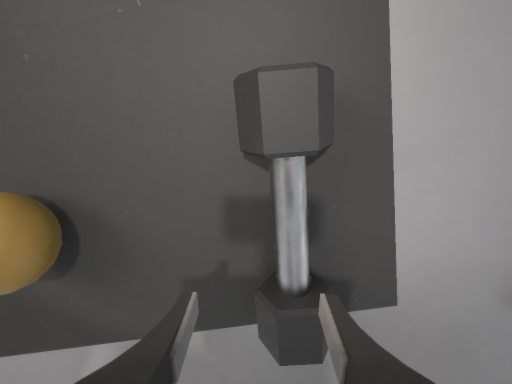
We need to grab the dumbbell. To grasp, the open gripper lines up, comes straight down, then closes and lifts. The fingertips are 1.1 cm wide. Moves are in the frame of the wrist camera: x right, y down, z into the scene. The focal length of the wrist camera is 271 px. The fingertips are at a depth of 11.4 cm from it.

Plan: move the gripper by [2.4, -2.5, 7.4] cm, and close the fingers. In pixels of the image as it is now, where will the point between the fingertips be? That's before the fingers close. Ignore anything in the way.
[292, 223]

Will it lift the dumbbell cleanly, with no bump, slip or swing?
Yes
